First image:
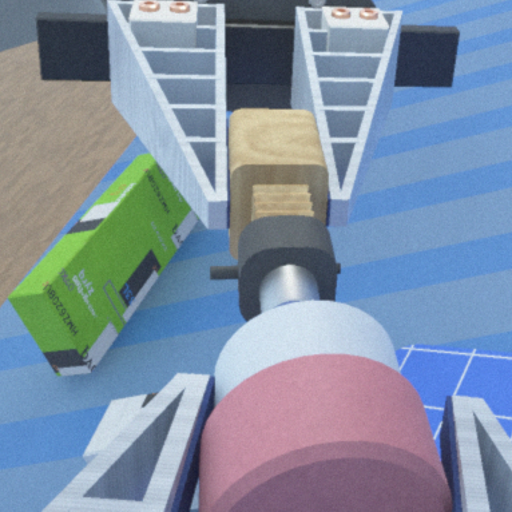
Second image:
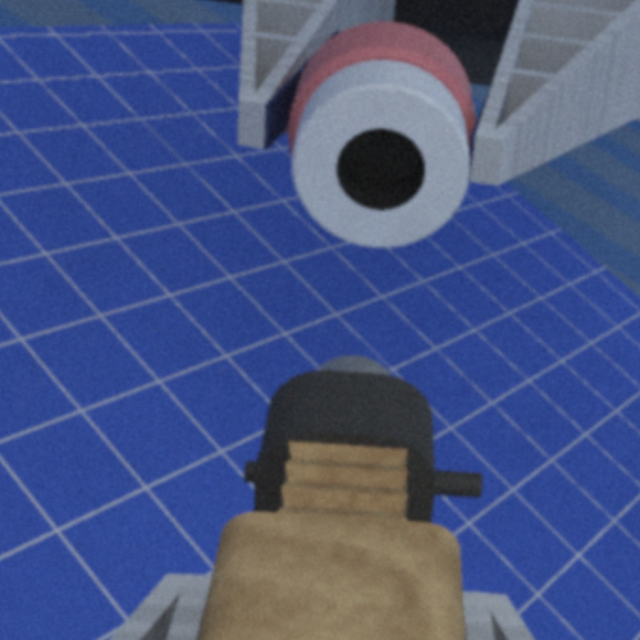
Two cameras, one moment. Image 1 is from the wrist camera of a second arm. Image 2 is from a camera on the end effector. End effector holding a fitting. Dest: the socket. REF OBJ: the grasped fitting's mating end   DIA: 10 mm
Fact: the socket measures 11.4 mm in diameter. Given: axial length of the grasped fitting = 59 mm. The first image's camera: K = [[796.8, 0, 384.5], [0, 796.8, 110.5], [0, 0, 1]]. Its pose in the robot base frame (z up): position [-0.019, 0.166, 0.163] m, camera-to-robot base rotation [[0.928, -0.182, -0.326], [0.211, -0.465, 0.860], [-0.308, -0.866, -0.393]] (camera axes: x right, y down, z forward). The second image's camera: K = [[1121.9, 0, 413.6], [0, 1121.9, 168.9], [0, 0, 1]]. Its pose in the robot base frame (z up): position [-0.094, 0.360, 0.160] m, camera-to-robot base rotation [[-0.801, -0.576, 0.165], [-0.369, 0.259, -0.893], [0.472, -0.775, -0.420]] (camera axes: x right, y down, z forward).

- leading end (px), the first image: (292, 323)
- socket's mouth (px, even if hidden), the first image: (306, 370)
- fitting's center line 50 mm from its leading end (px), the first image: (273, 172)
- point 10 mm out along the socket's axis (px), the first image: (298, 318)
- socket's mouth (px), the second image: (380, 170)
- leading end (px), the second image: (352, 391)
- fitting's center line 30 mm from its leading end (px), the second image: (336, 595)
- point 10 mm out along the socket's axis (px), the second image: (379, 203)
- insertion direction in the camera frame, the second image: [-0.01, -0.40, 0.92]
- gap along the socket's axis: 2.69 cm
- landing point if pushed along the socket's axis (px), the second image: (361, 273)
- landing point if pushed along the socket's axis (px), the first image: (310, 456)
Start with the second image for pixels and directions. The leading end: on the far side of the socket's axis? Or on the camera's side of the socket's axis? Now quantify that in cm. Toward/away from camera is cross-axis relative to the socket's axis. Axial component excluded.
far side, 1.51 cm
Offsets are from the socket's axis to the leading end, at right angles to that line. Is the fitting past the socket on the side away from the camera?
Yes
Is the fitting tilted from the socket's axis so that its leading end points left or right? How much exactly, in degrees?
0°
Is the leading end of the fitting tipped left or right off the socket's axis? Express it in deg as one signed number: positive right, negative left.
0
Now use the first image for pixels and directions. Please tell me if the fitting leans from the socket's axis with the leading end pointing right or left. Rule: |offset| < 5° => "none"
none
